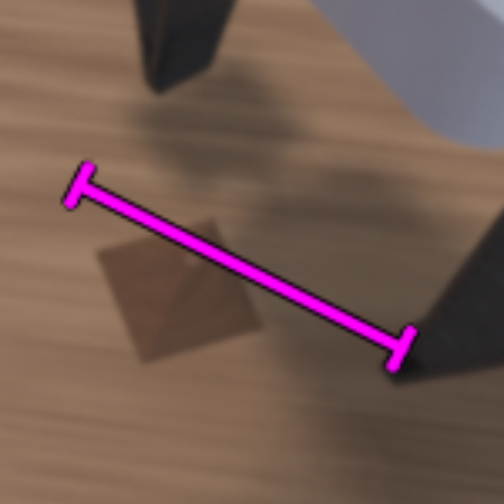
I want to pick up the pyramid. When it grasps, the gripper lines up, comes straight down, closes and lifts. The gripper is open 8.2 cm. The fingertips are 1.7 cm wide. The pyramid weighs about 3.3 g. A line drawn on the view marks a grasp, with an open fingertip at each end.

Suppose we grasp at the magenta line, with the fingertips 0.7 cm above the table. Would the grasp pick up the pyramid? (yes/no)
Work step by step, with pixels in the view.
Open fingertips: (79, 185) and (401, 348)
Way in: clear.
The fingers overlap it by 0.9 cm from their tips.
They meet a corner or a slope.
That's too steep for friction to hold.
Answer: no
